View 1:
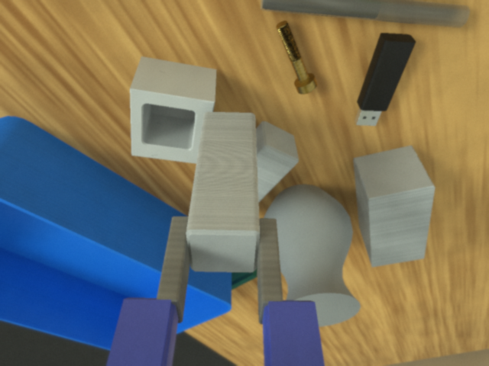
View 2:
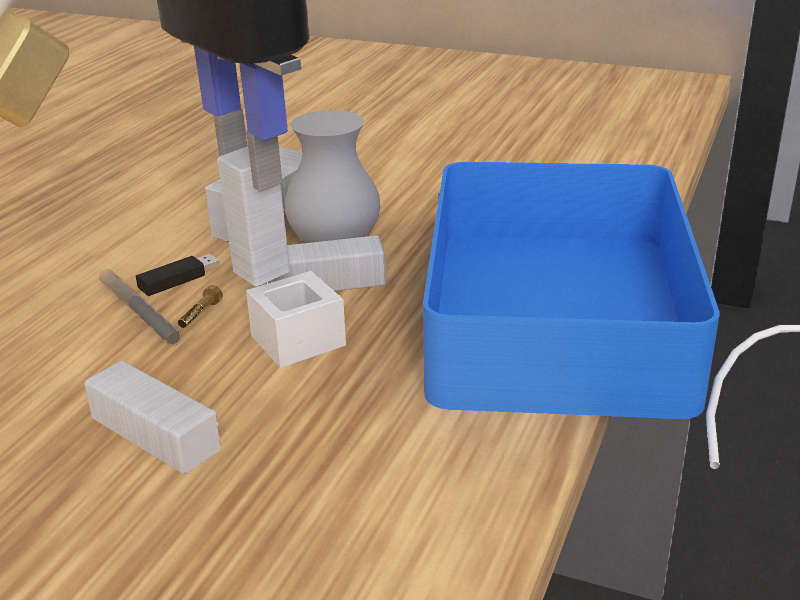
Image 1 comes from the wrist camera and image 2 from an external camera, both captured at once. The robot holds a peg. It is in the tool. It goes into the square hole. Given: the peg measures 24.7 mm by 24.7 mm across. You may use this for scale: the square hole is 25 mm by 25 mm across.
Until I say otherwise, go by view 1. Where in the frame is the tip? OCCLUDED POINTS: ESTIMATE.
(229, 132)
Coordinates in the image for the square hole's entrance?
(168, 128)
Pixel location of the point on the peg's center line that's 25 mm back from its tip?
(227, 165)
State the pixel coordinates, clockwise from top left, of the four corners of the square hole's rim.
(142, 103), (196, 111), (191, 150), (142, 144)
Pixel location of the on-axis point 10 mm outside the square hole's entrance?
(166, 141)
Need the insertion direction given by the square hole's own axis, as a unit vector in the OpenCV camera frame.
[-0.03, -0.72, 0.69]
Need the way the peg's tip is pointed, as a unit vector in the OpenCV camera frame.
[0.00, -0.69, 0.72]
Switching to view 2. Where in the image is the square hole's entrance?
(293, 295)
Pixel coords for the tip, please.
(261, 272)
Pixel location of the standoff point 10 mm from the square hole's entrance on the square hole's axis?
(291, 279)
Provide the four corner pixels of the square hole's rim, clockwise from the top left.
(263, 292), (303, 280), (323, 298), (282, 311)
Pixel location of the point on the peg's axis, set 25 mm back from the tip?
(256, 234)
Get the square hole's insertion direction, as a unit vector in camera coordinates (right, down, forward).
[0.02, 0.86, 0.51]
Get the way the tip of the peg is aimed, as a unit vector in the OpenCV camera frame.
[0.03, 0.83, 0.55]
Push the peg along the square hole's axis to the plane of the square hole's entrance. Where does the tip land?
(262, 276)
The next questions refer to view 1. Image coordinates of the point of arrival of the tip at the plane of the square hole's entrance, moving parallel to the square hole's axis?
(229, 129)
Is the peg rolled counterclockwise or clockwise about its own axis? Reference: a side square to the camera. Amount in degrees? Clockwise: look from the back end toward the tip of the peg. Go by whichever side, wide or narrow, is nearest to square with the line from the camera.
2.3° counterclockwise
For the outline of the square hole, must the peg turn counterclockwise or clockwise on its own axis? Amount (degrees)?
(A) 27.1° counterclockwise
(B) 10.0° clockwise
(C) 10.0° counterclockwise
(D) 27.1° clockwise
B
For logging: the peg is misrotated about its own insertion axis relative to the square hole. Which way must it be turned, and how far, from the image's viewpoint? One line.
clockwise 10.0 degrees
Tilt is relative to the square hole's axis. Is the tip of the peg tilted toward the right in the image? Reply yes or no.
yes
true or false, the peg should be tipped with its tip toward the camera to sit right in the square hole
true
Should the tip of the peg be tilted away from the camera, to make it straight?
No
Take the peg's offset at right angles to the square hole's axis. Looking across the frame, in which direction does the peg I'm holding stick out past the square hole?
To the right.
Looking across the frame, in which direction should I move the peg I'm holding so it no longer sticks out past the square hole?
To the left.
